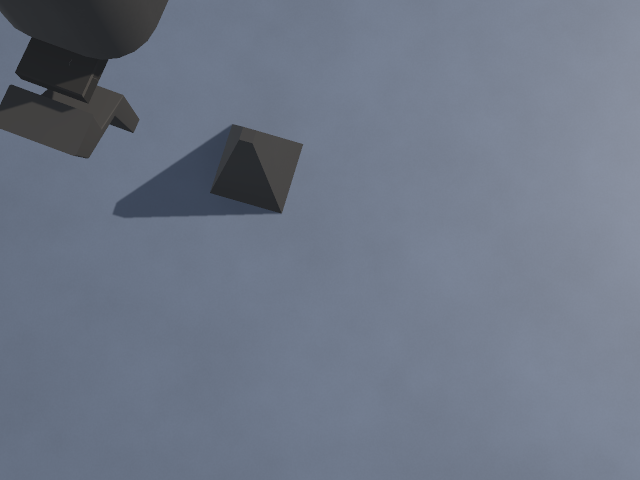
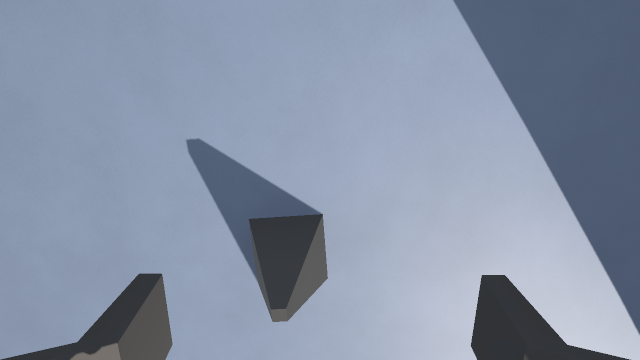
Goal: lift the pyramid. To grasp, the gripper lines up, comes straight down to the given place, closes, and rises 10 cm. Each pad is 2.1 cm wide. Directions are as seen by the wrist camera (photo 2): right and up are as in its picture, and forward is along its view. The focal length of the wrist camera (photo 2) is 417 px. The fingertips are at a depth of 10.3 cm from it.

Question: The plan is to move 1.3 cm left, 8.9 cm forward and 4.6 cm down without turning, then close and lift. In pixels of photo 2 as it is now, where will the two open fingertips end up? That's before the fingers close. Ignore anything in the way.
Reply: [211, 349] and [376, 349]

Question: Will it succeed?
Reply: No

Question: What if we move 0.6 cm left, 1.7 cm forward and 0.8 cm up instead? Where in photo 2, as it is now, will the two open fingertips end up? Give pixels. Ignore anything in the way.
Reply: [168, 262] and [432, 263]

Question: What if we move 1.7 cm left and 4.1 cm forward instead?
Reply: [162, 273] and [383, 274]

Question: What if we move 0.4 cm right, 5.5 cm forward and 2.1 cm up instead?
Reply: [230, 208] and [431, 209]
